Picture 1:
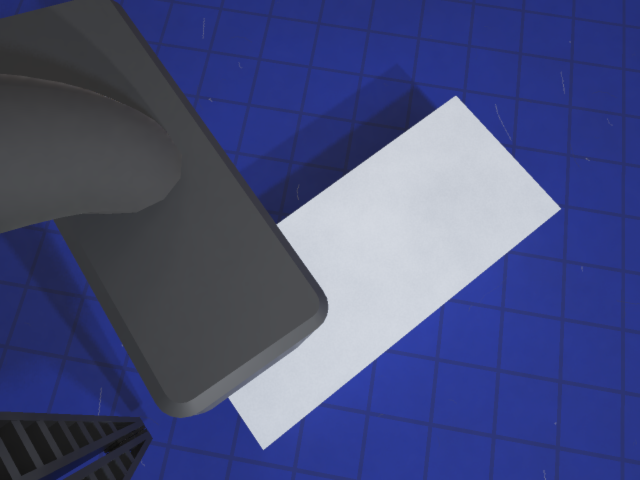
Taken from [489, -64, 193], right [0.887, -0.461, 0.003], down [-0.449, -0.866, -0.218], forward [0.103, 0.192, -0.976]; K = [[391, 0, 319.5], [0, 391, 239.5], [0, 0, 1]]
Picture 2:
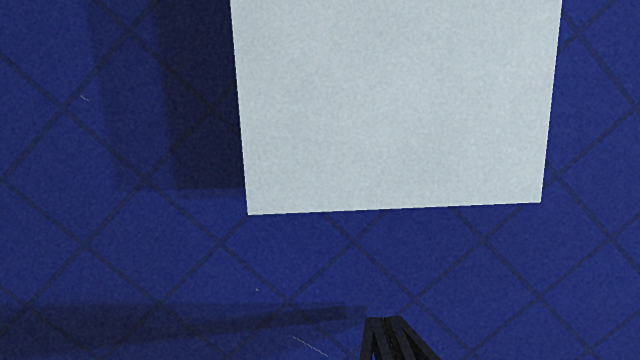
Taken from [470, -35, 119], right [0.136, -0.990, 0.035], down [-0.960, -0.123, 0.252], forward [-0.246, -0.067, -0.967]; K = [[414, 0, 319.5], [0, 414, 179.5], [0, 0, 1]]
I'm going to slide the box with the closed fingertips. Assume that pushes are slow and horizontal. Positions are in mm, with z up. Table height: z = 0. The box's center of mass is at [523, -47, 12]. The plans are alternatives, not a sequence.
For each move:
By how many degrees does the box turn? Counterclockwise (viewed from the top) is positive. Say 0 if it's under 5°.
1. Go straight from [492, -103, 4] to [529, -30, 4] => -11
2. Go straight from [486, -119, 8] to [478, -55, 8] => -23
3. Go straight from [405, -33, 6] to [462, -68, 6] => 9
